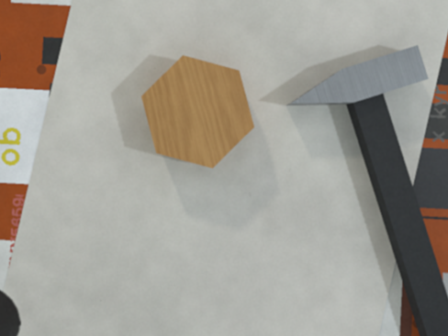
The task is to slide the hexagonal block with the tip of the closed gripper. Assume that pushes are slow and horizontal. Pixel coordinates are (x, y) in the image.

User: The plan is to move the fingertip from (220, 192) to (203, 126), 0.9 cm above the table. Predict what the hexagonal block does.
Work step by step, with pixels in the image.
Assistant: In the image, it goes mostly up.
The center of mass is at (198, 112).
The push's line passes through the center of mass.
Pushing up, through the center of mass, slides it with almost no turn.
Answer: It slides along with almost no turn.
